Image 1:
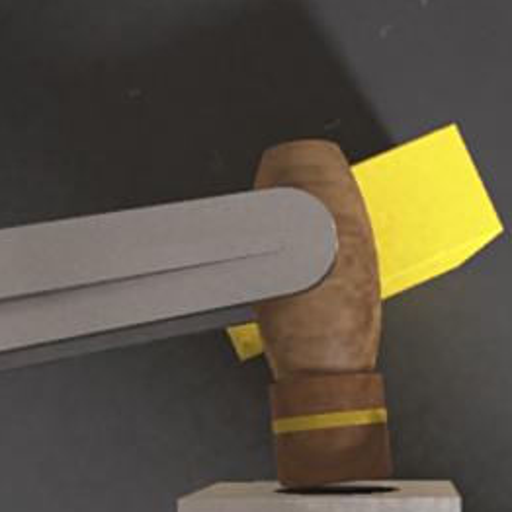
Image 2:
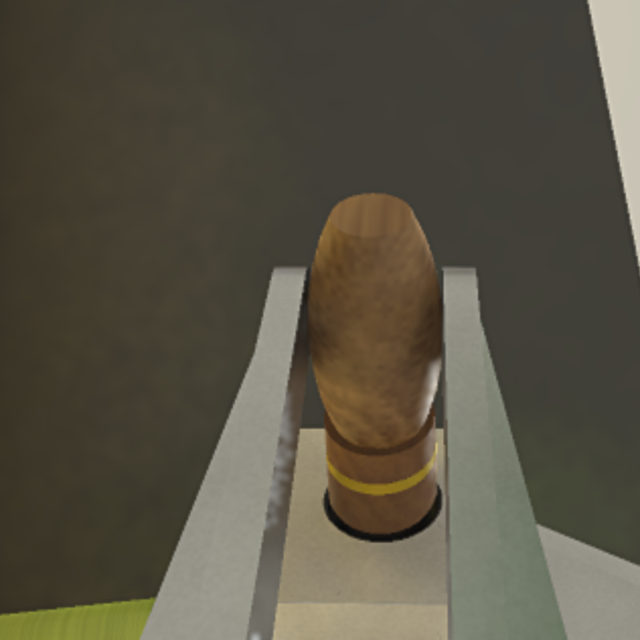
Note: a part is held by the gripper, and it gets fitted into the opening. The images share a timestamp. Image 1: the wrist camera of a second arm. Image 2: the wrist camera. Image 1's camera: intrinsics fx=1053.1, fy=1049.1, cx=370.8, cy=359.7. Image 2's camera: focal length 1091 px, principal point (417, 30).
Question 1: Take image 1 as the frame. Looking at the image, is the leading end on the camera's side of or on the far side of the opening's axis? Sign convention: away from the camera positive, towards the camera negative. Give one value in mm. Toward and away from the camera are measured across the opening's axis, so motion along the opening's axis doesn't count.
0.0

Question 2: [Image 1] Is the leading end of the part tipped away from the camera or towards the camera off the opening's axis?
Towards

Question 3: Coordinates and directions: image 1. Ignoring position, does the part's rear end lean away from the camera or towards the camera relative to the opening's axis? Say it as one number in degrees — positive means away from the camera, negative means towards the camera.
2

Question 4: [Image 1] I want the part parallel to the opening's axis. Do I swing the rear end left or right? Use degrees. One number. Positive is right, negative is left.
5

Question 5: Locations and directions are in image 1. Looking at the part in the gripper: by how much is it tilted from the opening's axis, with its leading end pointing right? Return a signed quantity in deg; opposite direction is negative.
5
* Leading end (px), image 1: (335, 481)
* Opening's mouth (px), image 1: (337, 490)
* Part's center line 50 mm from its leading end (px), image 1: (303, 174)
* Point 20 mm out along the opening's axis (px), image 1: (335, 364)
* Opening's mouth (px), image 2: (383, 498)
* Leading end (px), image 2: (382, 492)
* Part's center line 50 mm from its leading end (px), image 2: (371, 236)
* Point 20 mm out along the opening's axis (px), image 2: (382, 395)
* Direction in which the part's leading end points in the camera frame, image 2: [0.02, 0.93, 0.37]
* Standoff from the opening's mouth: 1.4 mm
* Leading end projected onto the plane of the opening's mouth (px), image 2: (382, 499)
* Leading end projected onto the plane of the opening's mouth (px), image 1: (335, 490)
